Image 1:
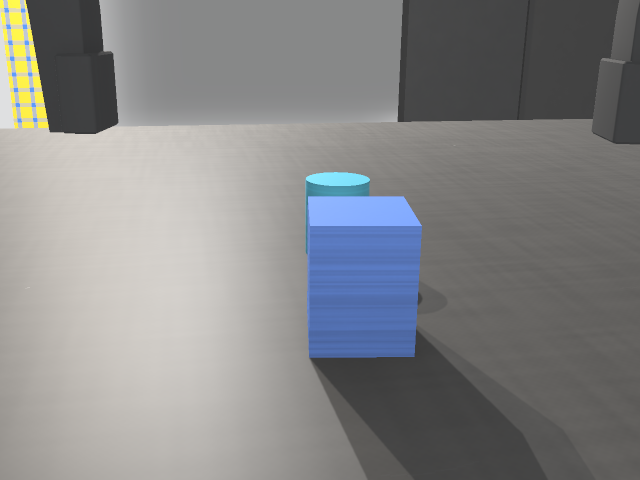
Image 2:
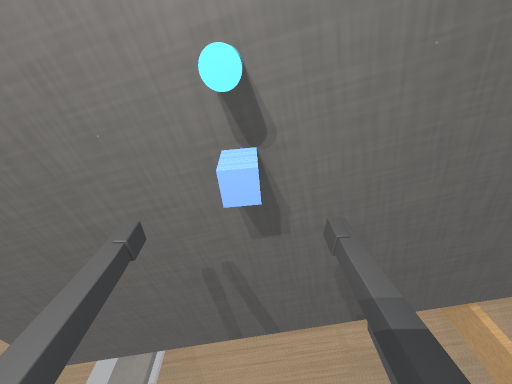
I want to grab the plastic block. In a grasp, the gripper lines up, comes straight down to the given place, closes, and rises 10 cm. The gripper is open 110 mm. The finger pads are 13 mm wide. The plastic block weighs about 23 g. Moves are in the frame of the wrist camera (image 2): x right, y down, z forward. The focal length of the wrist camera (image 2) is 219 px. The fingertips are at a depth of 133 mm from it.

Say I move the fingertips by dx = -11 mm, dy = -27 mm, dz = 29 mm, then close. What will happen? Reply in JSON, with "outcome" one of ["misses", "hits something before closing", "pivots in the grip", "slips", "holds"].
{"outcome": "holds"}
